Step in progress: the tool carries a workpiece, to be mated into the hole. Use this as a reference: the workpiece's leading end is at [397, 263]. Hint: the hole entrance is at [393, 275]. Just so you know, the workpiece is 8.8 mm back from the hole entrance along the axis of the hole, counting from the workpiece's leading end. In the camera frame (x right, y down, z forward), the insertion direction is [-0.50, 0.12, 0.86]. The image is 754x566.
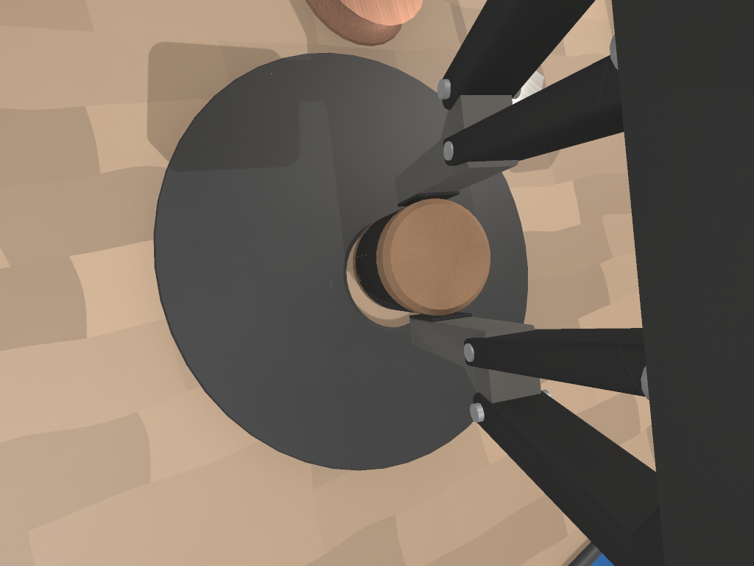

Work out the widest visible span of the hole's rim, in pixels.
103 px

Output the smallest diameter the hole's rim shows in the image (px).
86 px

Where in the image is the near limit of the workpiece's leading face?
[357, 272]

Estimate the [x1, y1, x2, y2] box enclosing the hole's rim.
[347, 225, 435, 327]

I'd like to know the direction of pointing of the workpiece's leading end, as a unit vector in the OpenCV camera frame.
[-0.28, 0.01, 0.96]

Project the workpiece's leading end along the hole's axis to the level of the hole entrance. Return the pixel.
[385, 266]

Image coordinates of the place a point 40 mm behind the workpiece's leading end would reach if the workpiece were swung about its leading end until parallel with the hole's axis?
[460, 244]

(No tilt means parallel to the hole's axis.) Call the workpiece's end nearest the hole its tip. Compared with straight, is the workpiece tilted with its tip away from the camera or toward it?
It's tilted with its tip away from the camera.

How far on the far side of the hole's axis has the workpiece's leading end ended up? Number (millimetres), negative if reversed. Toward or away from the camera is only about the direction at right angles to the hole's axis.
-2.6

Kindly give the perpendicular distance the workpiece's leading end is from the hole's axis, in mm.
5.3 mm
